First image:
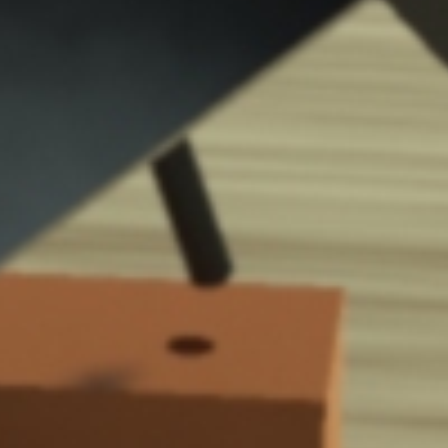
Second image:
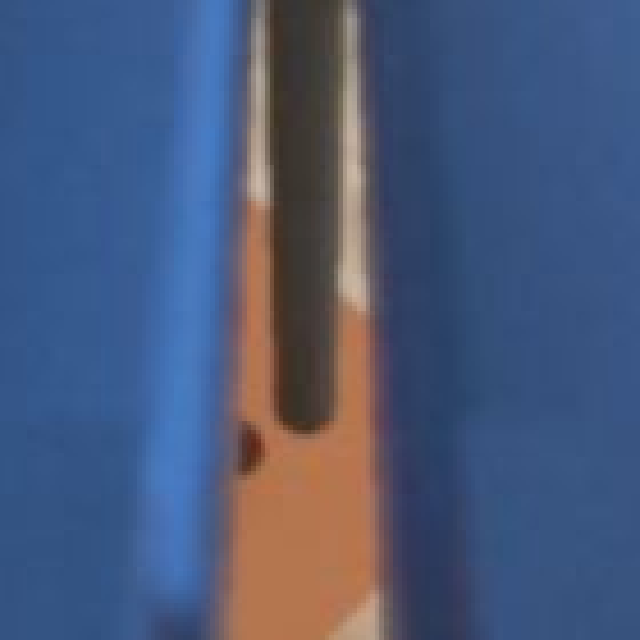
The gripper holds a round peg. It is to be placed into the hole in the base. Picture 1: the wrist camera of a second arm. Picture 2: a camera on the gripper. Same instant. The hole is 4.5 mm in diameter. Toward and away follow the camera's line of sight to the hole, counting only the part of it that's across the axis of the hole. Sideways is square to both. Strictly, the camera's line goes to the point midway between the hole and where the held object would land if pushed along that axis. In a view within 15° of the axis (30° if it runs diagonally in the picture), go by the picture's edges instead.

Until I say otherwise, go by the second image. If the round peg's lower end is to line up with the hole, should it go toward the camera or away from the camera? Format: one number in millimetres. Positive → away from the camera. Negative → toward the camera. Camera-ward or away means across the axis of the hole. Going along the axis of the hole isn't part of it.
-1.8
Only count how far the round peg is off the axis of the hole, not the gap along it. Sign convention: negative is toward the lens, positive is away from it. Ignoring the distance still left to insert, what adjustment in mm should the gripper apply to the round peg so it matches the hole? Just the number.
-1.8
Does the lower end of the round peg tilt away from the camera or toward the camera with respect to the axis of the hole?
away
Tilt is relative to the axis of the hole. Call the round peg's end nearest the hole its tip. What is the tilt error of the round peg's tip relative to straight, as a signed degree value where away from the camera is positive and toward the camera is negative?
+14°
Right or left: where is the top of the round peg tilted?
left
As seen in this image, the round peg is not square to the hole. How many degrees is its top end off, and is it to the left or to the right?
17 degrees, to the left
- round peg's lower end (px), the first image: (213, 278)
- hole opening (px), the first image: (189, 345)
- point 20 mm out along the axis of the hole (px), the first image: (191, 136)
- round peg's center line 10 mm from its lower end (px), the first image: (183, 191)
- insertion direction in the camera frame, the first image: [0.01, 0.89, 0.45]
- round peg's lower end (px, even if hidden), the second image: (305, 409)
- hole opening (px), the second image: (233, 445)
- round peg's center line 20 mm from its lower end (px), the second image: (305, 247)
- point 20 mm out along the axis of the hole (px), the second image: (349, 296)
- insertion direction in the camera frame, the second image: [-0.37, 0.63, 0.69]
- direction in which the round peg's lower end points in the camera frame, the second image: [0.00, 0.65, 0.76]
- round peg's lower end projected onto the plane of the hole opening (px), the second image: (272, 449)
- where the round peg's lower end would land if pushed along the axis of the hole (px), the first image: (213, 337)
